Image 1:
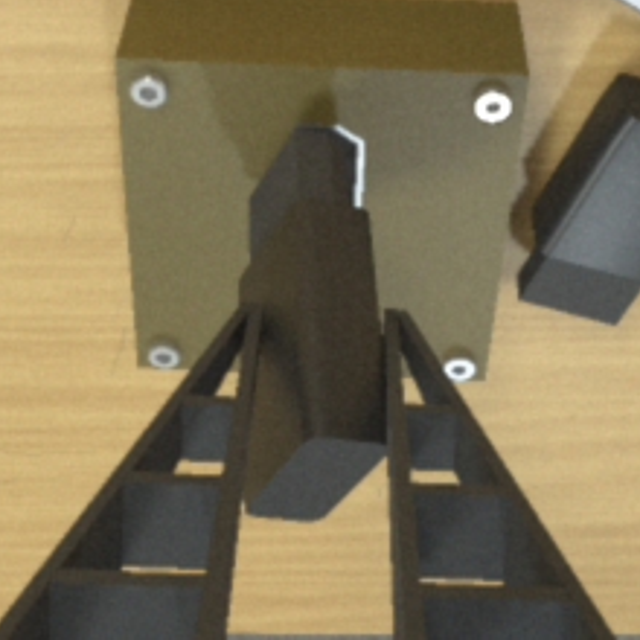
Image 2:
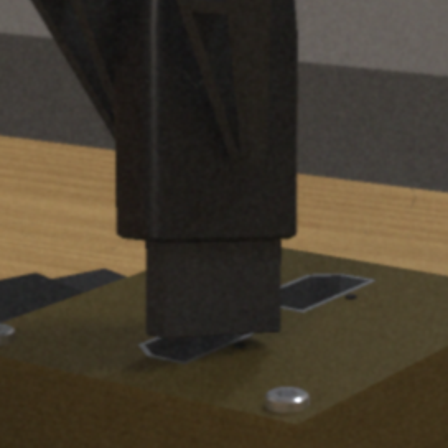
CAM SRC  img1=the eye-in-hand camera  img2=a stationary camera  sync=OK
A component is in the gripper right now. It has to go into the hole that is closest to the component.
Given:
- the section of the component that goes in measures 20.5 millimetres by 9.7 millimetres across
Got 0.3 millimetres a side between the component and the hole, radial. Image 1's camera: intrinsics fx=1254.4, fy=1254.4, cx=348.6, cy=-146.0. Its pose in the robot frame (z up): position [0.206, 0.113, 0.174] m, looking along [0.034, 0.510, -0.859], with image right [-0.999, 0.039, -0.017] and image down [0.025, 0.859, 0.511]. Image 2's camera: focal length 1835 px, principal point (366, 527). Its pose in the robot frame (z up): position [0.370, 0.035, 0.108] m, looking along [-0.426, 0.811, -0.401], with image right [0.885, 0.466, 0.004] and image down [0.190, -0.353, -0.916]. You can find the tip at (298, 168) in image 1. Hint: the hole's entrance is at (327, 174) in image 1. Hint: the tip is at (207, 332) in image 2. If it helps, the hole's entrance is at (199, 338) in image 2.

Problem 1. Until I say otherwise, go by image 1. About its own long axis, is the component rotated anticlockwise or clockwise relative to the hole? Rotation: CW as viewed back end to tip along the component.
Clockwise
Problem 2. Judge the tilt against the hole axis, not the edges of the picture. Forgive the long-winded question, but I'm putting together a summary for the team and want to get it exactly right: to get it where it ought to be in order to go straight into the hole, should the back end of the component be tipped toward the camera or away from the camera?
Toward
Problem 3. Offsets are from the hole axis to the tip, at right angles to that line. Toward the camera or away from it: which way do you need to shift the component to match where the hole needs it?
Away
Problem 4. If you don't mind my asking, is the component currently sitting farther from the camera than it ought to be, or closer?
closer
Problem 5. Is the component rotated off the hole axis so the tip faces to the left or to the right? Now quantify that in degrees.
6 degrees left
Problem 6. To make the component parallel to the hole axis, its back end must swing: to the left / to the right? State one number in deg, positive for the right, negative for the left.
-6
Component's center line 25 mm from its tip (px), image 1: (306, 308)
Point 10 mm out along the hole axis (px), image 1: (325, 219)
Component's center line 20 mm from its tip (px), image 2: (207, 200)
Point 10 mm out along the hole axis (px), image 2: (197, 276)
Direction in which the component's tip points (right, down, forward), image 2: [-0.02, 0.98, 0.21]
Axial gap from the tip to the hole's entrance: 2.9 mm
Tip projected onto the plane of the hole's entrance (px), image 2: (208, 350)
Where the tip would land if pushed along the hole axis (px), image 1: (299, 156)
